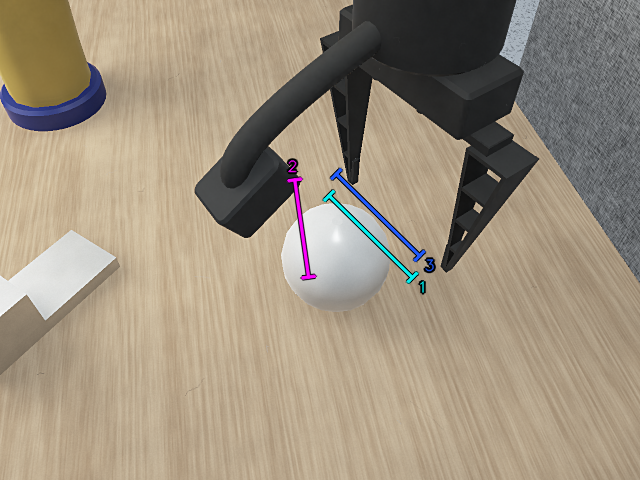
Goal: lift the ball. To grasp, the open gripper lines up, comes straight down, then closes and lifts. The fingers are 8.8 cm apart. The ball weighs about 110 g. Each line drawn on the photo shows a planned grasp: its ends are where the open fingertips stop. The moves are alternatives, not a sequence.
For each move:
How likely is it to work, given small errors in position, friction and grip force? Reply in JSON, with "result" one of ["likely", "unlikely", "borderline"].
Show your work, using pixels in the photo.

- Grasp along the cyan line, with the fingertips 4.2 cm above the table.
Open fingertips: (329, 195) and (412, 277)
Way in: clear.
The fingers overlap it by 2.0 cm from their tips.
They meet a corner or a slope.
That's too steep for friction to hold.
Answer: {"result": "unlikely"}

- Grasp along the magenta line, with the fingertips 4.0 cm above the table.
Open fingertips: (294, 179) and (308, 277)
Way in: a finger hits the ball at (311, 258).
Answer: {"result": "unlikely"}
